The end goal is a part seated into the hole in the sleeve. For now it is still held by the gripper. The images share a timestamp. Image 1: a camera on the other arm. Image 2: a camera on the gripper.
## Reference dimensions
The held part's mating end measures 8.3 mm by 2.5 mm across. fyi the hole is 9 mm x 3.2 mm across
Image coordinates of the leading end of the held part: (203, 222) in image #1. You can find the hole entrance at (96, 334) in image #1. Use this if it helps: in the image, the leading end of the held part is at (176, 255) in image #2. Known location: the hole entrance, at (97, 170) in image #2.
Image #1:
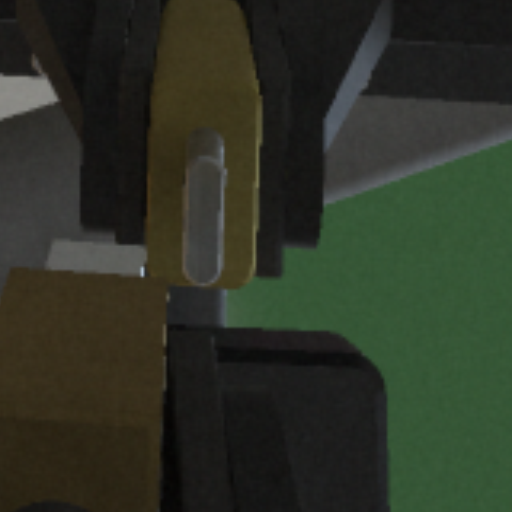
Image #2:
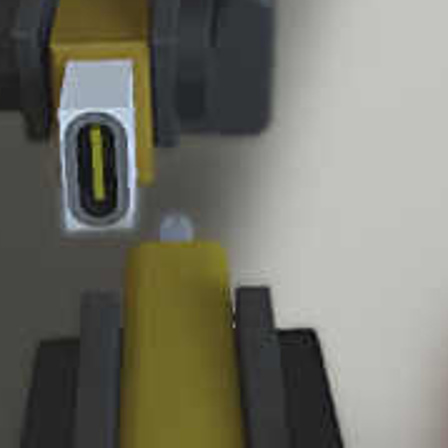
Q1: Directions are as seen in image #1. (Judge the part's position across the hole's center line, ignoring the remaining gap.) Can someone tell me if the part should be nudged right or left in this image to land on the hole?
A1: It should be nudged left.

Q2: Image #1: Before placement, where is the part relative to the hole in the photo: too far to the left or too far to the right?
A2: It's too far to the right.

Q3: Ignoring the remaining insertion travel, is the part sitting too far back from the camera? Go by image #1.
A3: No.

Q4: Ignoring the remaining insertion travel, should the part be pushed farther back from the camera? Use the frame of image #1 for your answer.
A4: Yes.

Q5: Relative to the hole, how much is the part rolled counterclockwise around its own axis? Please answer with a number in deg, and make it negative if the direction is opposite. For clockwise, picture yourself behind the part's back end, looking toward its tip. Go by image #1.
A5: 0

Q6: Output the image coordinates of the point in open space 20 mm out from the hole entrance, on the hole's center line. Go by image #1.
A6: (115, 221)

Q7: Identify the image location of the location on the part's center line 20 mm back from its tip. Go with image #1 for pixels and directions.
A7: (201, 132)

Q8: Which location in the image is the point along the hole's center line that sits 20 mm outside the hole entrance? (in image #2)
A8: (79, 352)

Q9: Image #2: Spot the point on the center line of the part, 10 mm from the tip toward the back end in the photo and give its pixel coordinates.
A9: (178, 346)

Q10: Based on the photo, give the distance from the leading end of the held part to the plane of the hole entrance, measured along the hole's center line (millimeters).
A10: 3 mm

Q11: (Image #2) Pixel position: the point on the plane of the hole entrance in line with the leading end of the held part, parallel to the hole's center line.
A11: (176, 234)

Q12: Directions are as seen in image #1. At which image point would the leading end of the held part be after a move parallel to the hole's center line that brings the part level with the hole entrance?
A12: (203, 237)

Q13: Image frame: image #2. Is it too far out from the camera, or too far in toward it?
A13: Too far out from the camera, 6 mm.

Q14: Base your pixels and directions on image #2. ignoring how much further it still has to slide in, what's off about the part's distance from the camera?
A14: it's too far
